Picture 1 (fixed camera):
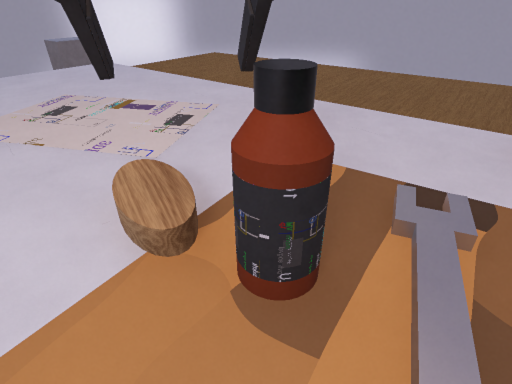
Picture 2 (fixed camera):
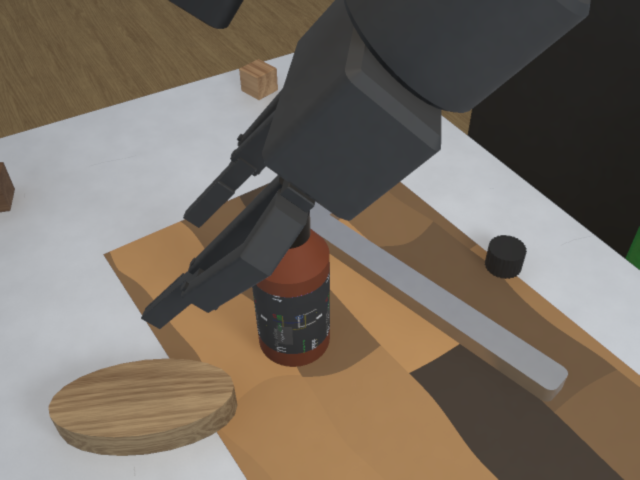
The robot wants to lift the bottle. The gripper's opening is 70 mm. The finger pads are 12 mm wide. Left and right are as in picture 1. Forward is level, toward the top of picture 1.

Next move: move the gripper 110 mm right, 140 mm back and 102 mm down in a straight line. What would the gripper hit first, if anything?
The bottle
